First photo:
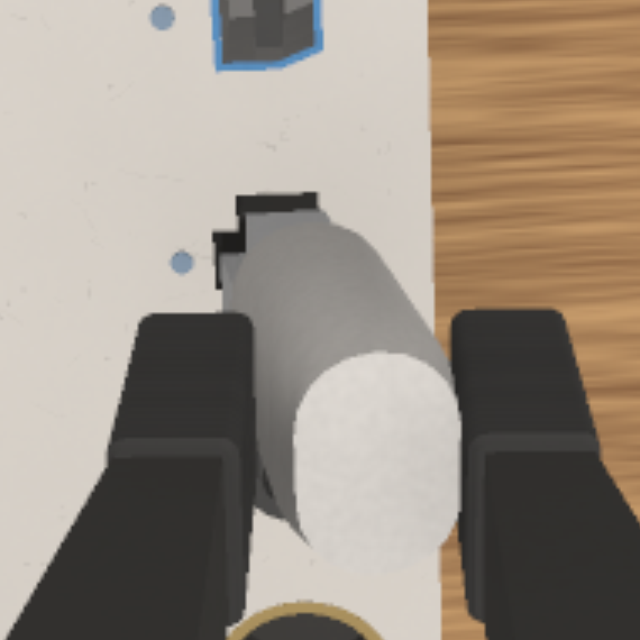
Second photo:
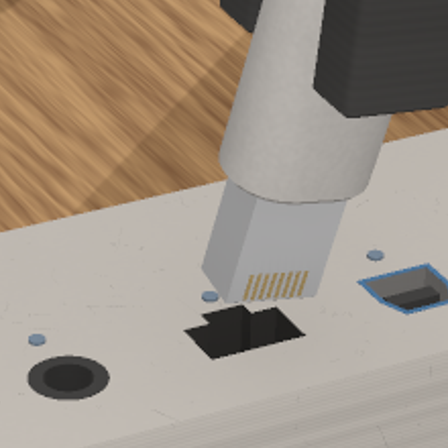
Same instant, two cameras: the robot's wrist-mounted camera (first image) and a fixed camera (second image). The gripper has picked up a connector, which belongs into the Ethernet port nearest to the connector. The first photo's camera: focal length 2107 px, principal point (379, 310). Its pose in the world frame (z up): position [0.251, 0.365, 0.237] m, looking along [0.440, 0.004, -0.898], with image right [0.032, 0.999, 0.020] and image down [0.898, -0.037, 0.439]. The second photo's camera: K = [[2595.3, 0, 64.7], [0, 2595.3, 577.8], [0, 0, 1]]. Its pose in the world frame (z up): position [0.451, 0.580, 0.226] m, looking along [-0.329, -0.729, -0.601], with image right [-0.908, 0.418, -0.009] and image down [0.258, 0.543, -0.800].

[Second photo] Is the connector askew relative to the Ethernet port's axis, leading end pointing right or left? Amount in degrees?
left, 13°
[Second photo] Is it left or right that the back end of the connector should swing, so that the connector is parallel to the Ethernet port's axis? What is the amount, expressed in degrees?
left, 13°
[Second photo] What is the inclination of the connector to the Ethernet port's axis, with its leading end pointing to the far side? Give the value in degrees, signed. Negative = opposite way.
3
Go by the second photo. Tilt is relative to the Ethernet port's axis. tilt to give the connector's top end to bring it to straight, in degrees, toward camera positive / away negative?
-3°
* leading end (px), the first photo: (286, 278)
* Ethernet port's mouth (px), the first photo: (280, 258)
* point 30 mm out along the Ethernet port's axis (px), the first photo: (271, 426)
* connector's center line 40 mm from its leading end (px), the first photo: (364, 436)
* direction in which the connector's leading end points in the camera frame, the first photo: [-0.17, -0.28, 0.95]
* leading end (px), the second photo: (257, 284)
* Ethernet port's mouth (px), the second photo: (244, 332)
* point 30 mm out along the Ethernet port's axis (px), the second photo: (253, 93)
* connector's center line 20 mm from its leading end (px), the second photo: (304, 134)
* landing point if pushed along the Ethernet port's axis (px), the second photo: (255, 333)
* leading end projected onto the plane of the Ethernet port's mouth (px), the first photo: (288, 246)
